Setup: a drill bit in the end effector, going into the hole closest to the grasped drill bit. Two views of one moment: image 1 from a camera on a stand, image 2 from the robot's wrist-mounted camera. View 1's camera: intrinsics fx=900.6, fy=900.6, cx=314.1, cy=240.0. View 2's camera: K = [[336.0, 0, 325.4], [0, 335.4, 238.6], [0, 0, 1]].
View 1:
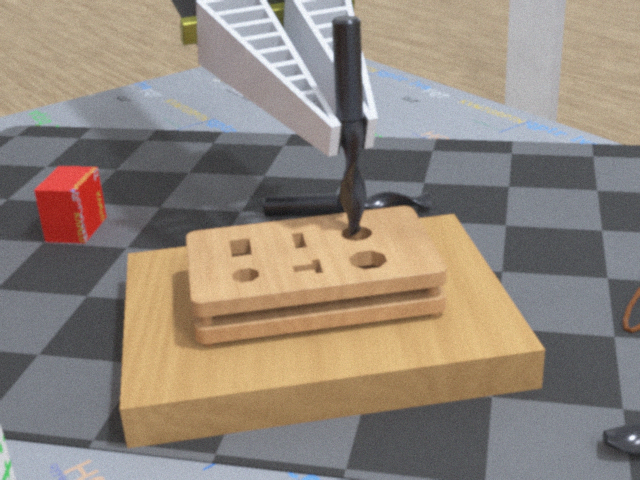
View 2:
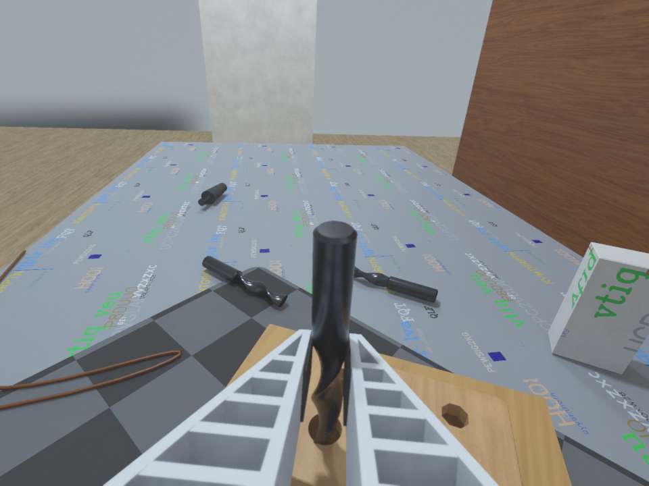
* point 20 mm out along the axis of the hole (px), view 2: (327, 398)
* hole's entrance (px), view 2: (325, 428)
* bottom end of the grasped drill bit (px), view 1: (354, 230)
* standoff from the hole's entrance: 0.4 mm
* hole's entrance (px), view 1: (356, 233)
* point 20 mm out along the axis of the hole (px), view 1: (355, 195)
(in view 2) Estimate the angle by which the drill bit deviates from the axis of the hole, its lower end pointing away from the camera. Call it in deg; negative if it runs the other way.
3
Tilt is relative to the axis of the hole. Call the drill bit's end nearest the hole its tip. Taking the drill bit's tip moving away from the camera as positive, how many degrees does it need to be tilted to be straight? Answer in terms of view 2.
-3°
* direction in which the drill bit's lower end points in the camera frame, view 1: [0.05, 0.90, 0.43]
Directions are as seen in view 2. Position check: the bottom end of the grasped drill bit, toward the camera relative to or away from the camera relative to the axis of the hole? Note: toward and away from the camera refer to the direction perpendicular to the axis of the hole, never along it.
toward
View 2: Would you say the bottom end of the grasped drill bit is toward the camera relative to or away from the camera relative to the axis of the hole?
toward
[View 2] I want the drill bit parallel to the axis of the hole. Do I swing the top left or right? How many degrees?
1° right
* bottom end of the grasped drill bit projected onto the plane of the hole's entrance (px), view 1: (354, 231)
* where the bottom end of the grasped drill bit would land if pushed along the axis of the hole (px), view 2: (324, 433)
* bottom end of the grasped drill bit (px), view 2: (324, 432)
